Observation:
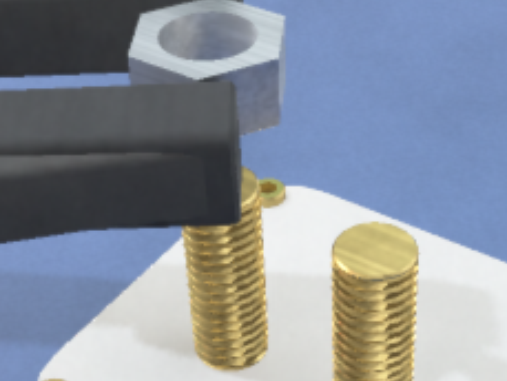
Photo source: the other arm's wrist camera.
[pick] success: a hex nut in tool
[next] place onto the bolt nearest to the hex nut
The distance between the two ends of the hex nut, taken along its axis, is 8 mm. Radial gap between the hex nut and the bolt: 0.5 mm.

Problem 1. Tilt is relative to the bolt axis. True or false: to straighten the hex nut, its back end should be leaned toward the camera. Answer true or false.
true
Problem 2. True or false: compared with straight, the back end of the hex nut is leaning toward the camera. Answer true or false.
false
